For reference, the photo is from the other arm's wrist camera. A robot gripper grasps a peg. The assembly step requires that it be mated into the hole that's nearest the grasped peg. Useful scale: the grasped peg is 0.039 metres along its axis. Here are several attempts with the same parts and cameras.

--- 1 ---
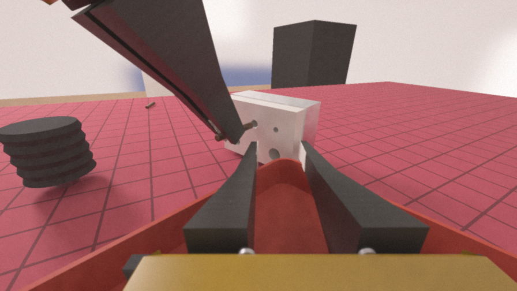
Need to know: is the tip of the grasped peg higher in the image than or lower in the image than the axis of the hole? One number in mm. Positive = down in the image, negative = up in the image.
0.0
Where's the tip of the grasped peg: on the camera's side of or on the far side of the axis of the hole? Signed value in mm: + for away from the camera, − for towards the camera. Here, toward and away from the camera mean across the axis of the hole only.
0.0
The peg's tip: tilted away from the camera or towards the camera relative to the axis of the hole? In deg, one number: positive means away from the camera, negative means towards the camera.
0
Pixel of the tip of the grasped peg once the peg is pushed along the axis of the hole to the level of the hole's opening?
(254, 123)
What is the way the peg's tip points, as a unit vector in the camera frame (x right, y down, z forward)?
[0.62, -0.32, 0.72]

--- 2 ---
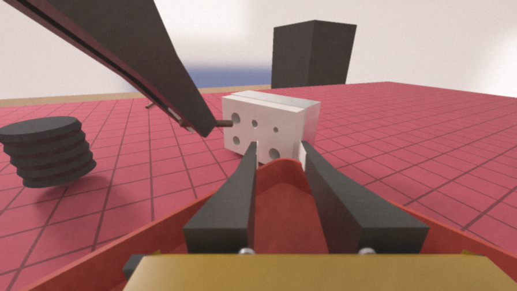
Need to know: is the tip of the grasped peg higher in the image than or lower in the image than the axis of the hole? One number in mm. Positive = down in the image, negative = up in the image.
-6.3
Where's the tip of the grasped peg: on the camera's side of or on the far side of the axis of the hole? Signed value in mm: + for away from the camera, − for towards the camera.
-2.7
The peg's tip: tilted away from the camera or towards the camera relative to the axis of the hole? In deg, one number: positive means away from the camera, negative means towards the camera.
-11
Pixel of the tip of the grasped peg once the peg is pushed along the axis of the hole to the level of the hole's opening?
(253, 116)
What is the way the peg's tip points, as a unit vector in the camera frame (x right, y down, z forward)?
[0.81, -0.05, 0.58]

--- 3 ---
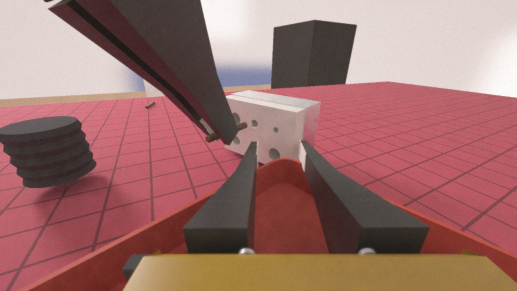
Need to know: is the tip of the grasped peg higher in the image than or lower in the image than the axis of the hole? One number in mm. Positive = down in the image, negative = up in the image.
-1.9
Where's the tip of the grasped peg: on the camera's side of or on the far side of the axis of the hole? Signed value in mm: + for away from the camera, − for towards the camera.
0.1
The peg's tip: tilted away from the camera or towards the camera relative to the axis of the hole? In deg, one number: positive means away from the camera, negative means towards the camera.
-3
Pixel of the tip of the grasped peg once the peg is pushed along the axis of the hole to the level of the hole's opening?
(253, 121)
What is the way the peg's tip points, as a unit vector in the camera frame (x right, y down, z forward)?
[0.66, -0.34, 0.67]

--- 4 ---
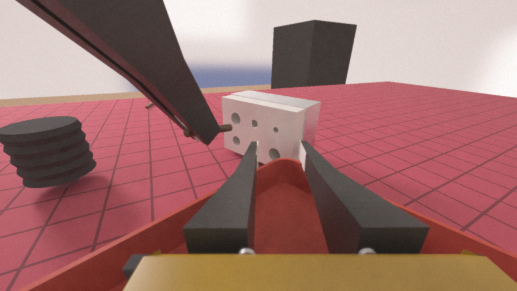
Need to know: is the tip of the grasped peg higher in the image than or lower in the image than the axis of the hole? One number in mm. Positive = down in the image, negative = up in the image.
-4.0
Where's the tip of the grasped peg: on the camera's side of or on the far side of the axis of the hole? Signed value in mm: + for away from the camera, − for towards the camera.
-2.1
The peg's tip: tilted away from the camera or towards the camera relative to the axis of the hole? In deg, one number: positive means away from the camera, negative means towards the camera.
5
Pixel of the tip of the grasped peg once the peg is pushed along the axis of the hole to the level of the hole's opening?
(254, 119)
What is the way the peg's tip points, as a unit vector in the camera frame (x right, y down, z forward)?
[0.60, -0.16, 0.79]

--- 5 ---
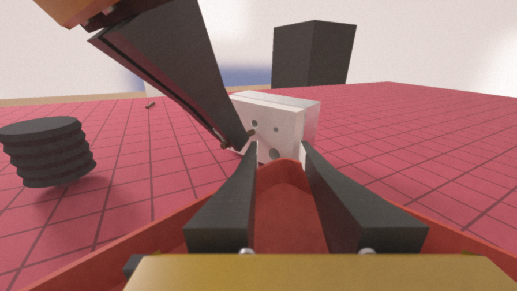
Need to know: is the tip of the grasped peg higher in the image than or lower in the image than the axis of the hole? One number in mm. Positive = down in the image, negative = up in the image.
6.2
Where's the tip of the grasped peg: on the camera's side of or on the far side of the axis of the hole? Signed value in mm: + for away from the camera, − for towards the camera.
4.1
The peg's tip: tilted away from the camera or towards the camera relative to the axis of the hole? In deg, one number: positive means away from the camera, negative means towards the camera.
2
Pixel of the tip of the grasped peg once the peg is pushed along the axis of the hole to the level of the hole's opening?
(253, 131)
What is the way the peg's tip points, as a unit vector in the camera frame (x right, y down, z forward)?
[0.58, -0.33, 0.74]

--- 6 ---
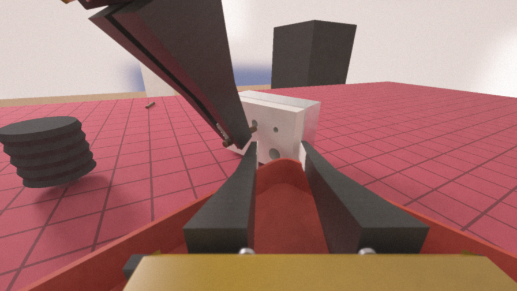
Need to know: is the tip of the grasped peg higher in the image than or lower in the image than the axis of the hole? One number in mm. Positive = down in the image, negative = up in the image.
3.8
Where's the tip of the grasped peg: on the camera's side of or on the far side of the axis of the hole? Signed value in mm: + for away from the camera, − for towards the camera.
-1.0
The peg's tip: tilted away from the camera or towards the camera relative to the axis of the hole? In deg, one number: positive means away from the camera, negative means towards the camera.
3
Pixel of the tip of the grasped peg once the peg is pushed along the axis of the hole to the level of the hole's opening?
(256, 127)
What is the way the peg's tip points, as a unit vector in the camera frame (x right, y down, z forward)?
[0.55, -0.37, 0.75]

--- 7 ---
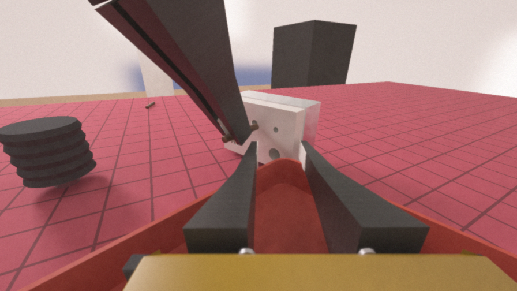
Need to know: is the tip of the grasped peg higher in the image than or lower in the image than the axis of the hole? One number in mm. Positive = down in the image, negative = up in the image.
2.9
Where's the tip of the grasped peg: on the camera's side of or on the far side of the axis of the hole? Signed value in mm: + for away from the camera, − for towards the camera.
-2.7
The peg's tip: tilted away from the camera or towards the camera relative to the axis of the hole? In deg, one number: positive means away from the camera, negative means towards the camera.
0
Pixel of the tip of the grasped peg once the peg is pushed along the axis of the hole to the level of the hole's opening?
(257, 126)
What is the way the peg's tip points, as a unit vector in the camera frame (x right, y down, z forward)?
[0.62, -0.32, 0.72]

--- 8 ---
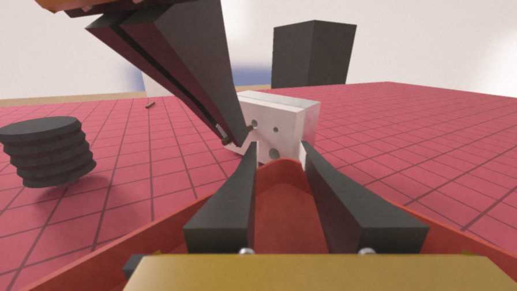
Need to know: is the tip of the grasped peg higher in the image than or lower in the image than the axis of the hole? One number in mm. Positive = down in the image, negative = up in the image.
2.0
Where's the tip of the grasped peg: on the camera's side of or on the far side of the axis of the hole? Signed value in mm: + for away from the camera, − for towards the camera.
4.6
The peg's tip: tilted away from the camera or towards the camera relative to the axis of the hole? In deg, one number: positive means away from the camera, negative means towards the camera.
7
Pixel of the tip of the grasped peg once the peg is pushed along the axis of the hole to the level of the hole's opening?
(251, 127)
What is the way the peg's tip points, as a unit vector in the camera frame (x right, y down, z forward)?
[0.50, -0.36, 0.79]
